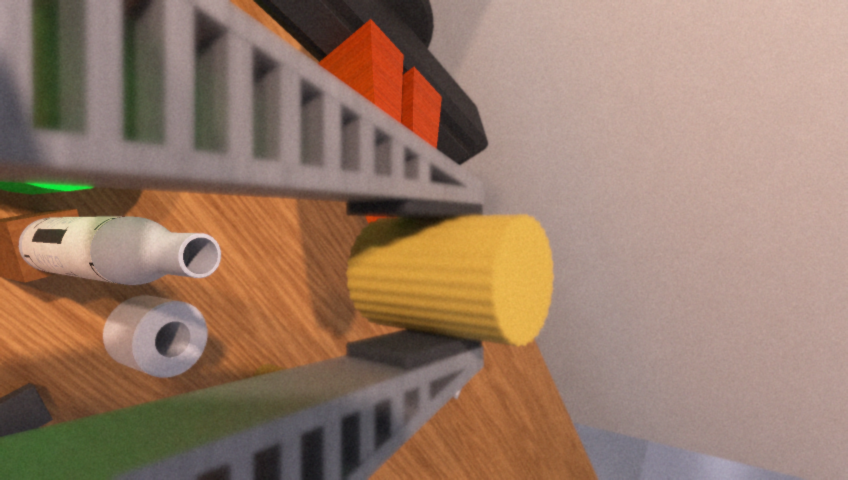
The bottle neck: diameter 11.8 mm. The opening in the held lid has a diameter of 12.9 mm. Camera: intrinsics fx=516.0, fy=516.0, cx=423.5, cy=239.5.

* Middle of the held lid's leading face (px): (386, 270)
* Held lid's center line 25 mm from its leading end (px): (514, 279)
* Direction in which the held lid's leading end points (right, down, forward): [-0.79, -0.01, 0.62]
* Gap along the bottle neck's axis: 69 mm
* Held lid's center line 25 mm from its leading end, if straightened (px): (515, 280)
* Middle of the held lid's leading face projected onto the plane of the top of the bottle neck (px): (183, 255)
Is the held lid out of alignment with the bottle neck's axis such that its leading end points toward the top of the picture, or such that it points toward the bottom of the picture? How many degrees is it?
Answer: 0°
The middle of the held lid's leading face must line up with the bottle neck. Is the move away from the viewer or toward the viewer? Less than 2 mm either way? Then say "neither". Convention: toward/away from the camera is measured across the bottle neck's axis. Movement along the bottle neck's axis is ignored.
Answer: Away
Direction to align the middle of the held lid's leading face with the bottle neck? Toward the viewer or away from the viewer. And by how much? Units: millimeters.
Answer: Away, 5 mm
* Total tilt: 1°
